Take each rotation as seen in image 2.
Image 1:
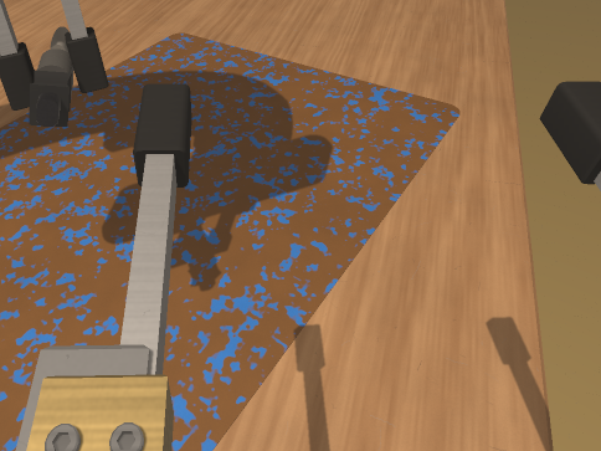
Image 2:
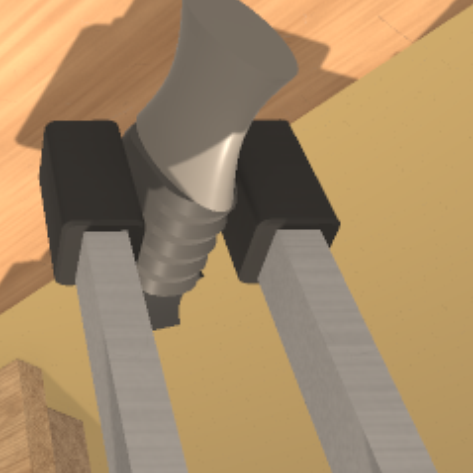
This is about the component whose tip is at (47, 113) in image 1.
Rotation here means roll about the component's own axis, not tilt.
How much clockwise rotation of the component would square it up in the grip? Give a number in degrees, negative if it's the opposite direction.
17
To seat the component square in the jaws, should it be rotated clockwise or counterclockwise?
clockwise
